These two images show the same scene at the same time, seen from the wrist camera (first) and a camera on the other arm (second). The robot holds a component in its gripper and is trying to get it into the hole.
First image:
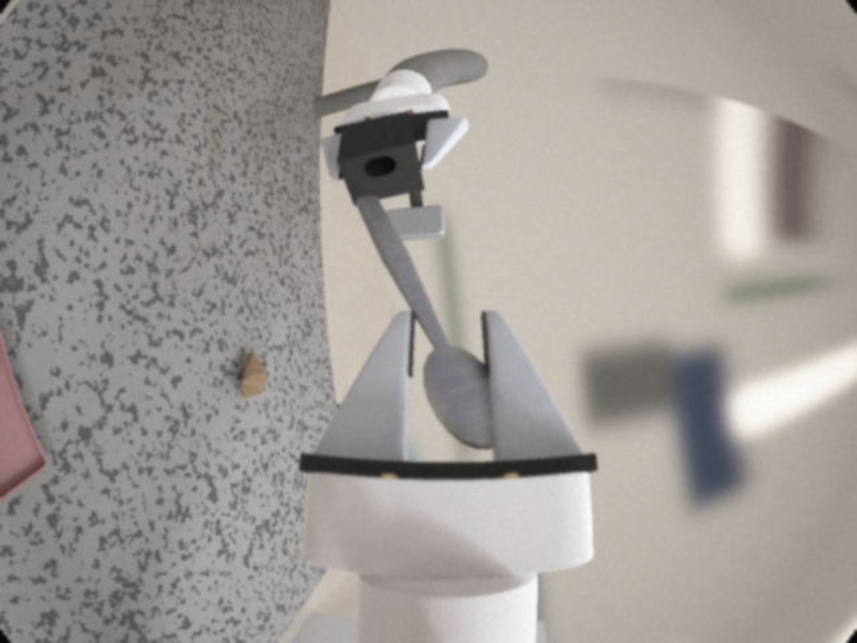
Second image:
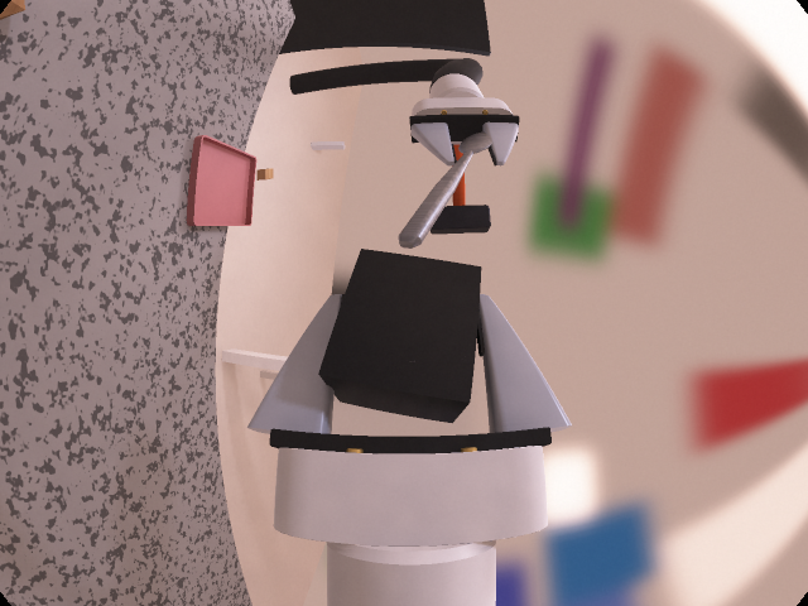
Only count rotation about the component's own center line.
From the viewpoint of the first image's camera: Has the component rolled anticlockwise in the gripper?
No
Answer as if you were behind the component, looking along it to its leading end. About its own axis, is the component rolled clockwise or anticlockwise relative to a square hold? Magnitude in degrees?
Clockwise, 16 degrees
